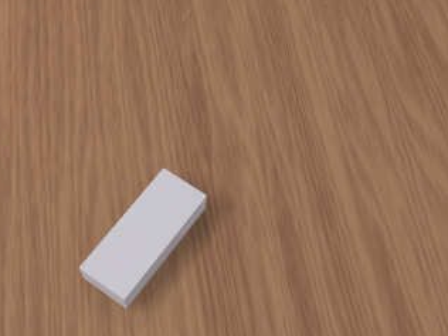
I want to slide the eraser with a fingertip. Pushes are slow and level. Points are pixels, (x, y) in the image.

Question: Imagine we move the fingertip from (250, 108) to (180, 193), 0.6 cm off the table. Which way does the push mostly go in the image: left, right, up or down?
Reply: down

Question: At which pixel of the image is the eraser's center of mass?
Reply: (145, 236)

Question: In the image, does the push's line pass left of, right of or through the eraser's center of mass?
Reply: Through it

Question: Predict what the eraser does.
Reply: It slides along with almost no turn.
